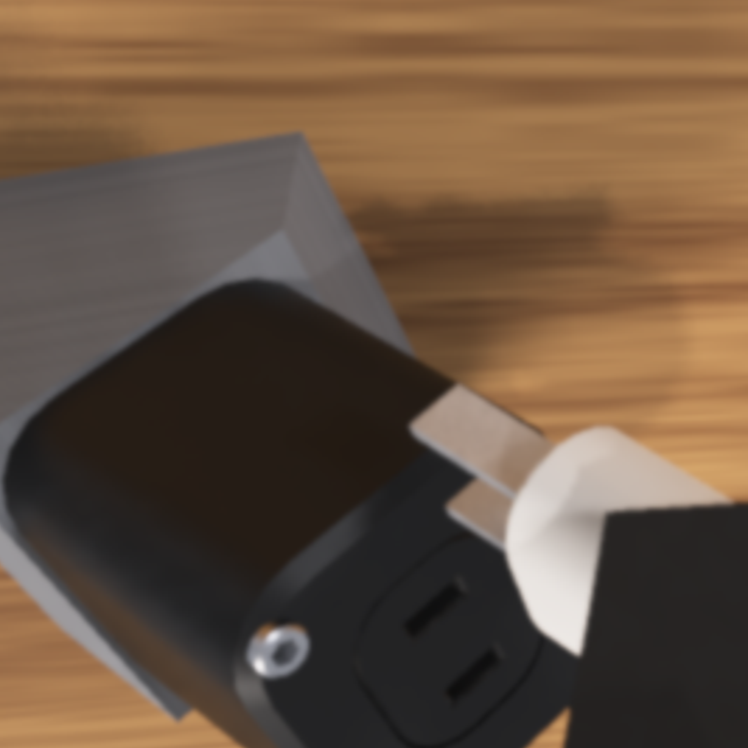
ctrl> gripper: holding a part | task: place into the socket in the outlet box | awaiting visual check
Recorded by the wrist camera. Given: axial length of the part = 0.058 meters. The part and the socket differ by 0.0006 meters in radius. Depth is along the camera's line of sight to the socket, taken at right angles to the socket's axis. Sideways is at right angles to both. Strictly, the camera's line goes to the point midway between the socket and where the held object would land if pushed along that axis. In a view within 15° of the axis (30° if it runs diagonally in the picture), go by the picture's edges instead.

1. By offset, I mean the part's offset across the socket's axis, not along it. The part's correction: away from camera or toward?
Away from the camera.

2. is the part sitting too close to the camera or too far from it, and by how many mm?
too close to the camera, 24 mm

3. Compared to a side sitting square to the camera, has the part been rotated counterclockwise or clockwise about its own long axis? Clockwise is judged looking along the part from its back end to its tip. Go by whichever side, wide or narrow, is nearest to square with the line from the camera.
Clockwise

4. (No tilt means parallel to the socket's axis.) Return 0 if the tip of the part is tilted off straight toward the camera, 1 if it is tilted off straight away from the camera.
0

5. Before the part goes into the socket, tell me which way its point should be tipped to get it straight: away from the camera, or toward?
Away

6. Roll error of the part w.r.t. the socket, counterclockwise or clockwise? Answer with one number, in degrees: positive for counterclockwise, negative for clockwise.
0

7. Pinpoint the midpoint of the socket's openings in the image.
(456, 643)

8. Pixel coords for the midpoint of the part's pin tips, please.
(451, 449)

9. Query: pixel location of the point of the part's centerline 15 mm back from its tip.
(562, 521)

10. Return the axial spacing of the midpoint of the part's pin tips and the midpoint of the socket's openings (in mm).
5 mm

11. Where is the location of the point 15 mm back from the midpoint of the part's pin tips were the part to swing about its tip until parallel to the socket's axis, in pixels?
(555, 511)

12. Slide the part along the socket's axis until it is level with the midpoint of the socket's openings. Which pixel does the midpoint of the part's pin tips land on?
(417, 429)
